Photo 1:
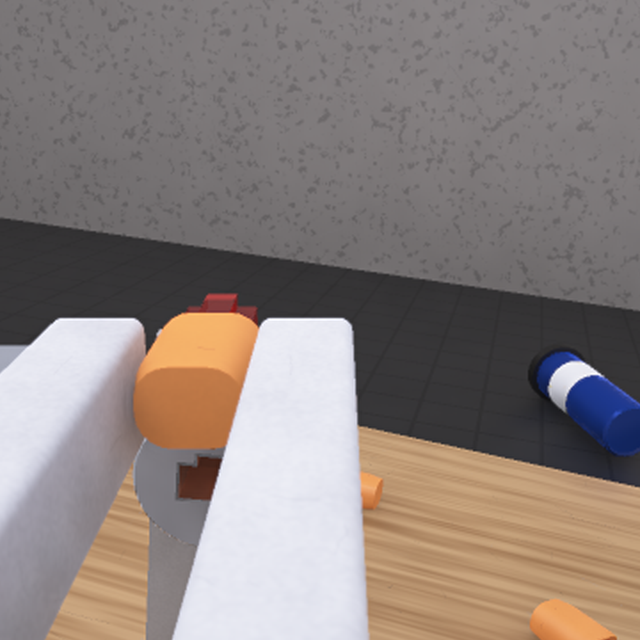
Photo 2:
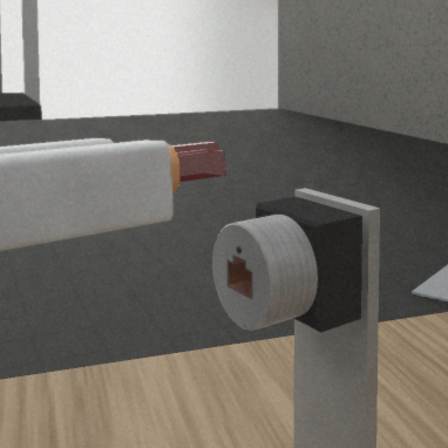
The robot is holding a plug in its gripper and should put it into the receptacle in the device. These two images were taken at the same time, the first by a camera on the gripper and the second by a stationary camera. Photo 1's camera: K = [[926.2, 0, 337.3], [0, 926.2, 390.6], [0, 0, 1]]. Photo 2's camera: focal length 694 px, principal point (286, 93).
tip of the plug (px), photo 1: (223, 325)
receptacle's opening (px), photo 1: (210, 484)
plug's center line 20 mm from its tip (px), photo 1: (208, 361)
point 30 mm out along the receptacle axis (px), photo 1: (186, 564)
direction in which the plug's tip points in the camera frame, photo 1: [0.00, -0.35, 0.94]
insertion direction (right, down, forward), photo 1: [0.00, -0.35, 0.94]
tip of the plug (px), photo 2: (214, 162)
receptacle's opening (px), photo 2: (239, 279)
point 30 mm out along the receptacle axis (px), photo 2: (144, 303)
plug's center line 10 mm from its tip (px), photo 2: (182, 166)
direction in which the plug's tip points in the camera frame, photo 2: [0.79, -0.05, 0.62]
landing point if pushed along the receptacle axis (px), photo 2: (242, 158)
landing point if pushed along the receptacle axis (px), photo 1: (229, 310)
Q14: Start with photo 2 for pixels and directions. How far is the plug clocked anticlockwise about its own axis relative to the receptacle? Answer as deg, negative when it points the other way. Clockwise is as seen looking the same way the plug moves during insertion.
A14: 6
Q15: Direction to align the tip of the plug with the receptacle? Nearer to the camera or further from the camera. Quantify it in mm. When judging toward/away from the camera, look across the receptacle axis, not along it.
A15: 12.4 mm further
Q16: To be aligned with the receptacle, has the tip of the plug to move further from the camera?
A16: yes
